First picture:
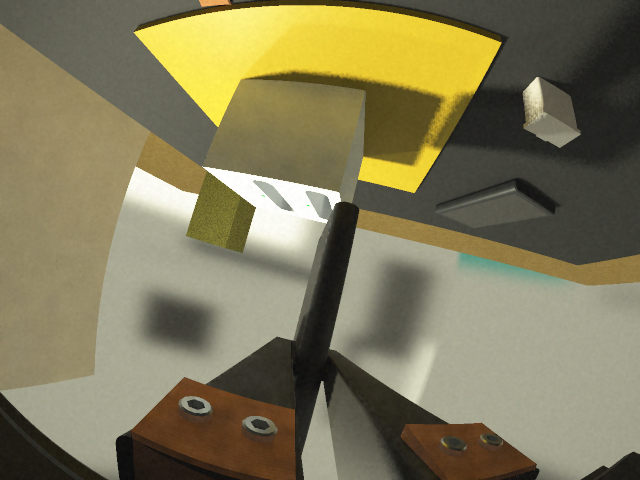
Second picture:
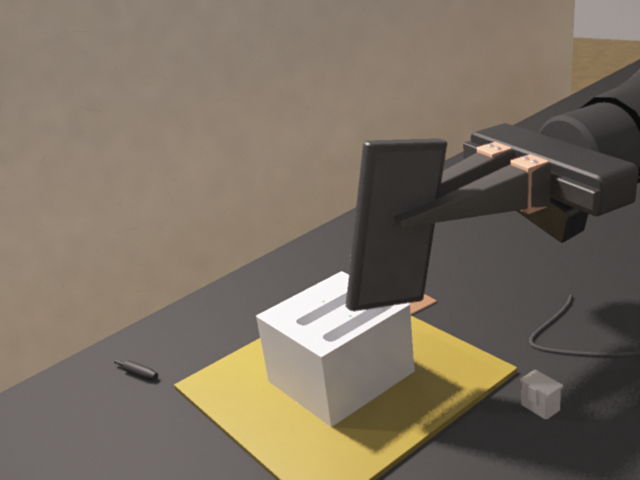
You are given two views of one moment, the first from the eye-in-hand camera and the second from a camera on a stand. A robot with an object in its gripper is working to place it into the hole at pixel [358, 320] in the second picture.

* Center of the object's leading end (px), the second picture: [385, 303]
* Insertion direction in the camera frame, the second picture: [0.12, 0.89, 0.44]
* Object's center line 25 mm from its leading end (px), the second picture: [389, 269]
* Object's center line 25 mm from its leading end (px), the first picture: [324, 274]
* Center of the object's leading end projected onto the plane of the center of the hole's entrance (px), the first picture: [341, 206]
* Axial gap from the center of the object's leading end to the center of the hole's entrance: 11 mm
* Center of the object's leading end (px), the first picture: [335, 226]

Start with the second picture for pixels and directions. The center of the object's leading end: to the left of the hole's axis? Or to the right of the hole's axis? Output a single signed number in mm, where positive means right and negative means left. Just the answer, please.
19

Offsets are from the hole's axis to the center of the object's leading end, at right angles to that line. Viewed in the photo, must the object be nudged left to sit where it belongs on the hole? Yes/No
Yes

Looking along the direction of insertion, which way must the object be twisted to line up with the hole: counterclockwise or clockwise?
counterclockwise
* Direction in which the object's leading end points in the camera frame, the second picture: [-0.09, 0.93, 0.35]
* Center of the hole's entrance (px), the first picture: [322, 208]

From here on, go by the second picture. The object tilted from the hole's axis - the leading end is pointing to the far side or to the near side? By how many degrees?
6.1° to the near side

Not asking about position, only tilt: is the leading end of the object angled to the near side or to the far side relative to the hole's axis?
Near side
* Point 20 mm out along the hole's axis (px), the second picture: [355, 295]

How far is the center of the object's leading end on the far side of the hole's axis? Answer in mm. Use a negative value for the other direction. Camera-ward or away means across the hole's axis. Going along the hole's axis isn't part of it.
1

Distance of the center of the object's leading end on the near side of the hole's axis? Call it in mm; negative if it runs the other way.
-1
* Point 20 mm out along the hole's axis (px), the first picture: [313, 242]

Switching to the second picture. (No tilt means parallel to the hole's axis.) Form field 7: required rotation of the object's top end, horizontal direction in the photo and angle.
Left, 11.4°

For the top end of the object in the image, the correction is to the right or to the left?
left
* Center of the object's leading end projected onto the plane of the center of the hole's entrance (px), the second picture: [386, 317]

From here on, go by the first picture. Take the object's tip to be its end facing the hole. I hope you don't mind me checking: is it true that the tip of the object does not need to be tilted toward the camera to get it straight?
No
